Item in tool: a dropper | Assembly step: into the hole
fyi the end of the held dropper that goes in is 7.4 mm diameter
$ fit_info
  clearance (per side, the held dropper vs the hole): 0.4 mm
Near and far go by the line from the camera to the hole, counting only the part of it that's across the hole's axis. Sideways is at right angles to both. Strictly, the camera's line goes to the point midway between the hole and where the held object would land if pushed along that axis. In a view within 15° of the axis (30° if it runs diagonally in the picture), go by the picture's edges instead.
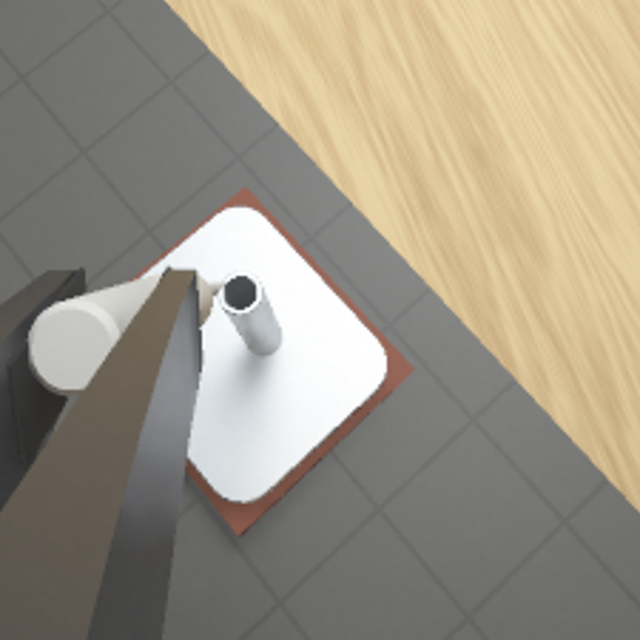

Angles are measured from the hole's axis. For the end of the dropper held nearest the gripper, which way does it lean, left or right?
left

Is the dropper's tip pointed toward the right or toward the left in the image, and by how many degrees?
Toward the right, 12°

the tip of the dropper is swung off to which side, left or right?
right

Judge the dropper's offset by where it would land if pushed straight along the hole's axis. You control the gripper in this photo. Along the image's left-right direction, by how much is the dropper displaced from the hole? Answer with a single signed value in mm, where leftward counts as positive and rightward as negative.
+2.4 mm

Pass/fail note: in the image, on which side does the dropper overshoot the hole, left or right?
Left

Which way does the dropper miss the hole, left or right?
left

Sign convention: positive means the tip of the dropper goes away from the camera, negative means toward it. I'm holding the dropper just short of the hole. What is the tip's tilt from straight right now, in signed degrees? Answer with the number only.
17

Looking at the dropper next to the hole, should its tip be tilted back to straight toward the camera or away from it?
Its tip should be tilted back toward the camera.

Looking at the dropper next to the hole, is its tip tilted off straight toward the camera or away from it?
Its tip is tilted off away from the camera.
